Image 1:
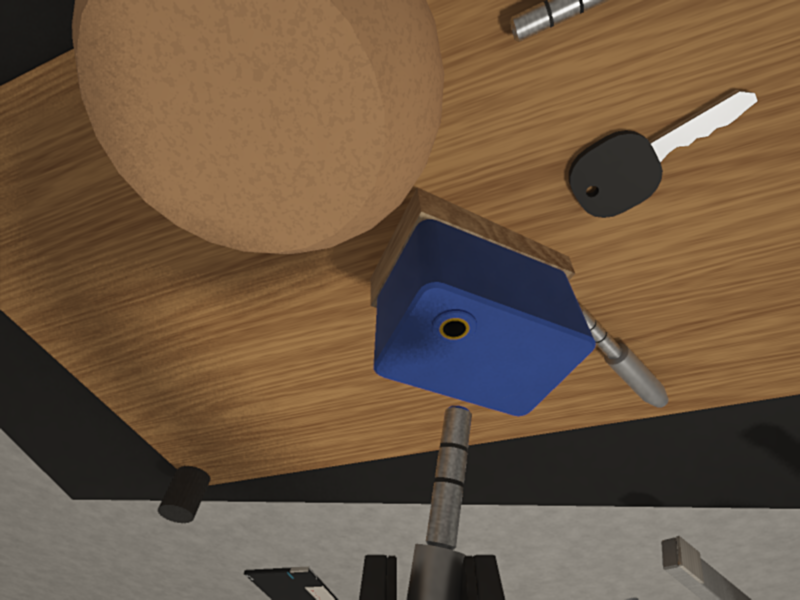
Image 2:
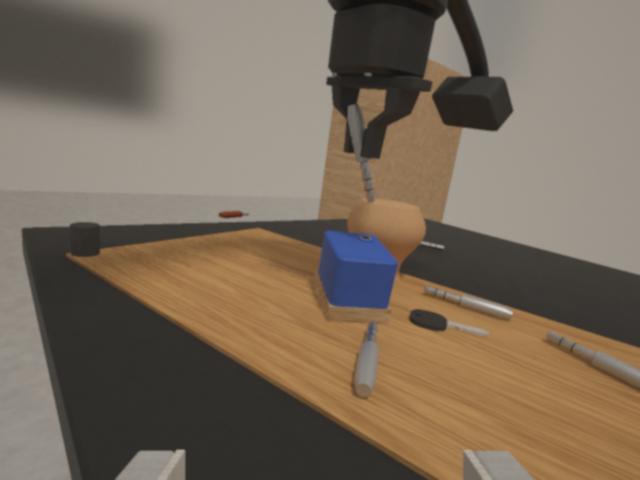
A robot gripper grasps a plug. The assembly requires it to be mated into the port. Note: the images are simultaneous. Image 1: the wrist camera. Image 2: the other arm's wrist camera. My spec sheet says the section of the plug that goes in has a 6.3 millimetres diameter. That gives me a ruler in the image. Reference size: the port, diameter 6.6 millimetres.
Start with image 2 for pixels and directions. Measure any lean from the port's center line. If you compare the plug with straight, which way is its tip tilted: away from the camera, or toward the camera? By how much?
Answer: Away from the camera, 4.5 degrees
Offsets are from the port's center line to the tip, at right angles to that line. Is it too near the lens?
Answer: No
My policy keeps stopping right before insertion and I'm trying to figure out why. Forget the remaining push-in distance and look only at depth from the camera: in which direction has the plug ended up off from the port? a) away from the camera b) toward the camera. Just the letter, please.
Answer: a
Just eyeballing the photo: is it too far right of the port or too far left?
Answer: It's too far left.
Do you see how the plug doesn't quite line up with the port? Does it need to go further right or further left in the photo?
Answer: It needs to go further right.
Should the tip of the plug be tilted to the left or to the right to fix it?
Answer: The tip should be tilted to the left.
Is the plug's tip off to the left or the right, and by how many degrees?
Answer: The right, 21.0°
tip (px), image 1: (459, 408)
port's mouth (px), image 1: (454, 328)
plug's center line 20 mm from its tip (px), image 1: (447, 497)
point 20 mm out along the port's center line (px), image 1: (461, 384)
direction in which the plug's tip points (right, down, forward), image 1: [0.19, -0.84, 0.51]
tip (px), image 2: (371, 201)
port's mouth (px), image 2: (365, 237)
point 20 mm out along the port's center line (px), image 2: (371, 211)
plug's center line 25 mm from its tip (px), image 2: (365, 167)
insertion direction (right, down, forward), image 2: [-0.15, 0.94, 0.32]
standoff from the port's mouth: 27.1 mm
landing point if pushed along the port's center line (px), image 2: (364, 237)
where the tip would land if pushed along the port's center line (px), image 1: (449, 329)
